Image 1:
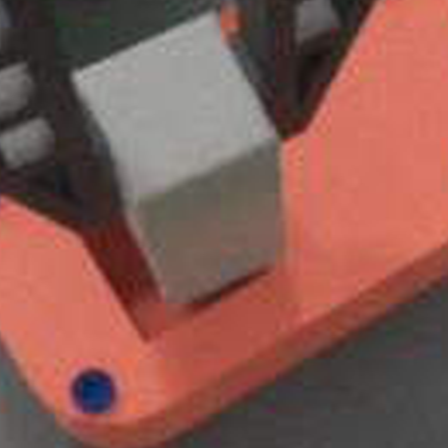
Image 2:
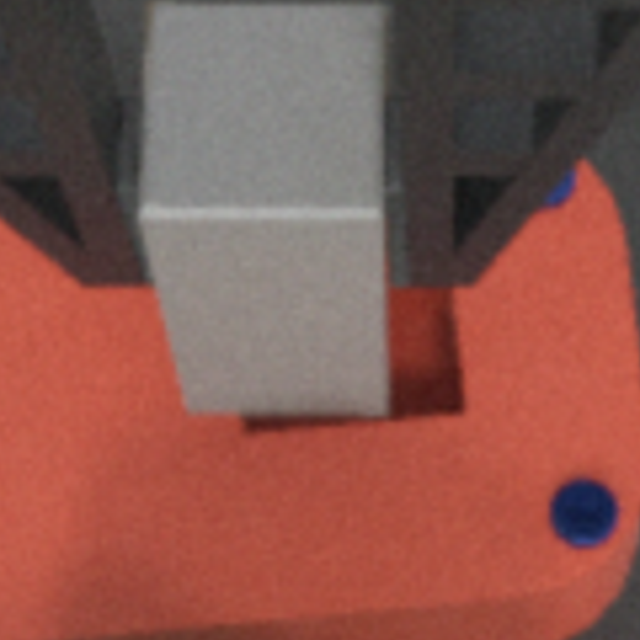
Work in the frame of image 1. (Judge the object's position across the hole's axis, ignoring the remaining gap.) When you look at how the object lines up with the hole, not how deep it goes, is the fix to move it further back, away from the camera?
No

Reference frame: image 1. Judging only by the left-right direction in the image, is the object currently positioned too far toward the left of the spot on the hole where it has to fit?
No

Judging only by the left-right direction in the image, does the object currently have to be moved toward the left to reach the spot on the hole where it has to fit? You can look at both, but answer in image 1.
Yes

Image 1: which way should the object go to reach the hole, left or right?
left

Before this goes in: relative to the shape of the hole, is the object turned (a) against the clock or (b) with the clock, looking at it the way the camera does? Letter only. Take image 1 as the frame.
b

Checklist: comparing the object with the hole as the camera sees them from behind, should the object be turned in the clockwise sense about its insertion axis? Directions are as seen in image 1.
No

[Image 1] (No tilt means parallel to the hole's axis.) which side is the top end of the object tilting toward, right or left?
left

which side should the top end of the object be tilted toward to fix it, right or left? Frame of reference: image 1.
right
